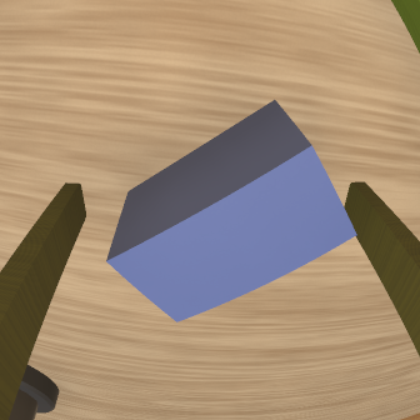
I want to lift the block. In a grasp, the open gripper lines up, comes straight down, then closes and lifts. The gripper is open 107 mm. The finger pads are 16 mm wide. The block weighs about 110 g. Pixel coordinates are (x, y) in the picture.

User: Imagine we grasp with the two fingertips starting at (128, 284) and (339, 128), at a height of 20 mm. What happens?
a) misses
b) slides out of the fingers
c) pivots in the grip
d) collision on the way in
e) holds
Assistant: e
